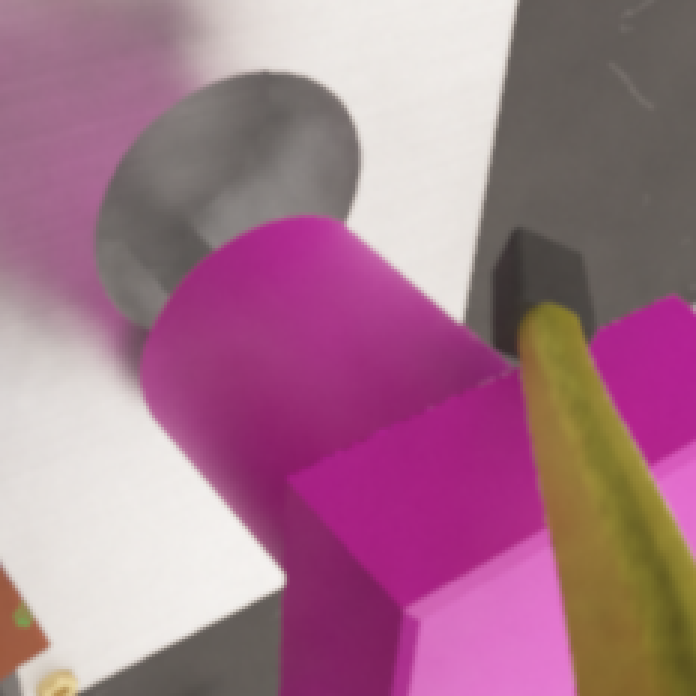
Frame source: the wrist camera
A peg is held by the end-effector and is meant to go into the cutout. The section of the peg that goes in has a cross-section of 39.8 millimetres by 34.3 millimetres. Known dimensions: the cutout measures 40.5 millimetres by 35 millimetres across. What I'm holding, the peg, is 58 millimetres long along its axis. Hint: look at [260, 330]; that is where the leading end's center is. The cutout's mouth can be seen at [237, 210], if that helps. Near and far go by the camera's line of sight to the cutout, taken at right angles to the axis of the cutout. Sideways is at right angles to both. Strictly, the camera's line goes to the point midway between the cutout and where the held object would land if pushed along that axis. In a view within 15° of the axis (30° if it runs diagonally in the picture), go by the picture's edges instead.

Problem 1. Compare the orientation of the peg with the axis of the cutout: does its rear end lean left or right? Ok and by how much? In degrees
2 degrees right
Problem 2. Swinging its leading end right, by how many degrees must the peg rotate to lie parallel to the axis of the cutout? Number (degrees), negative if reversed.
+2
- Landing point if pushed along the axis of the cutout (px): [254, 324]
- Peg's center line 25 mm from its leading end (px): [379, 451]
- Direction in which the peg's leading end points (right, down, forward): [-0.63, -0.56, 0.54]
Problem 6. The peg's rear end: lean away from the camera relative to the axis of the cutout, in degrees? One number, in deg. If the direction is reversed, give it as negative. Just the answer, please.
0
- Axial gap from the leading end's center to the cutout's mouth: 1.5 mm
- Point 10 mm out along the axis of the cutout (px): [283, 257]
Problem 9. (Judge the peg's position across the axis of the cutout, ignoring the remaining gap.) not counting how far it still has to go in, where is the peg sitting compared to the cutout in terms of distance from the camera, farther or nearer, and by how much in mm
farther, 16.8 mm
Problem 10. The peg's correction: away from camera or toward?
Toward the camera.
